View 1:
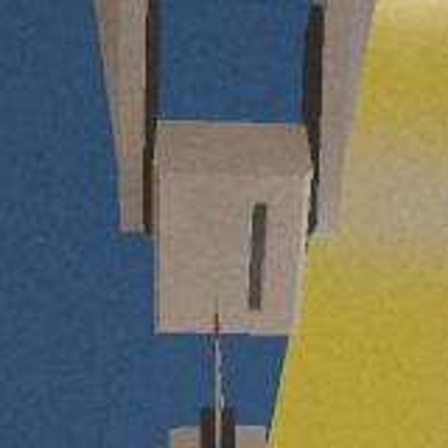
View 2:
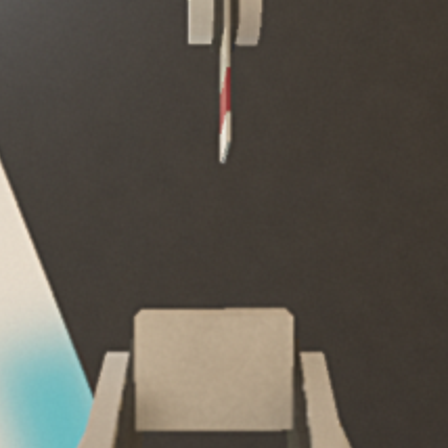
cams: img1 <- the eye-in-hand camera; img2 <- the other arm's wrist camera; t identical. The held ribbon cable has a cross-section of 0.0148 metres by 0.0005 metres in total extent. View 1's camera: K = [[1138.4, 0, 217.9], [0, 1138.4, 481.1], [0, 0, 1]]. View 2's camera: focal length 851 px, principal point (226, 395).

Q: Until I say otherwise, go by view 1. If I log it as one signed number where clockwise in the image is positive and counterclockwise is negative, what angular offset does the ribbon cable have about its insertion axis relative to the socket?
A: -4°
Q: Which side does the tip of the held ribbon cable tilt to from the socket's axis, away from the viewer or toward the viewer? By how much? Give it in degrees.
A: 0°
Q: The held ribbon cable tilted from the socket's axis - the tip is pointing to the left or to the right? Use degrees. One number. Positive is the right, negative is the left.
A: 0
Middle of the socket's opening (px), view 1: (256, 259)
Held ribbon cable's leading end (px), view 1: (218, 350)
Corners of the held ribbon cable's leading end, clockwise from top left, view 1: (214, 297), (218, 296), (222, 400), (217, 400)
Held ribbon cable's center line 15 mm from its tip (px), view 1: (218, 422)
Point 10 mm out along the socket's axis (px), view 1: (258, 295)
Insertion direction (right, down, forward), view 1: [0.00, -0.62, 0.79]
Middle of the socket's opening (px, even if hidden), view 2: (189, 312)
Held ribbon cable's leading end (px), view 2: (225, 152)
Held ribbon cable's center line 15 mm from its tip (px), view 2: (225, 47)
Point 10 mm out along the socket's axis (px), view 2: (189, 243)
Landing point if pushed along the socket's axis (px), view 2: (225, 312)
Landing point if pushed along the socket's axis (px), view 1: (217, 261)
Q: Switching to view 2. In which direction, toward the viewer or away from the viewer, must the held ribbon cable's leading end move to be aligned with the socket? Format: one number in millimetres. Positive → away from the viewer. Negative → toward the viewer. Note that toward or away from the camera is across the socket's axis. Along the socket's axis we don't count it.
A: -0.4
